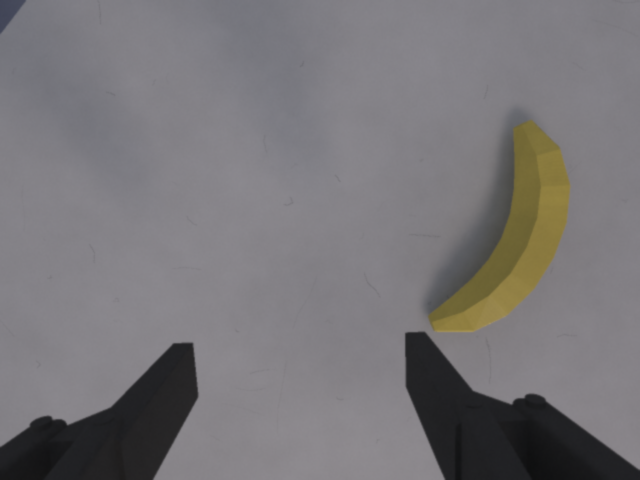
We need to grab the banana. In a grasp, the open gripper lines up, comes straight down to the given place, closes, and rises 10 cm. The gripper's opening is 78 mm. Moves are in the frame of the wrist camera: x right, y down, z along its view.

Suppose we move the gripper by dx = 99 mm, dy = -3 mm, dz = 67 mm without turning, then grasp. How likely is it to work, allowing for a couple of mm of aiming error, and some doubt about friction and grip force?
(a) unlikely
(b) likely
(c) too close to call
c
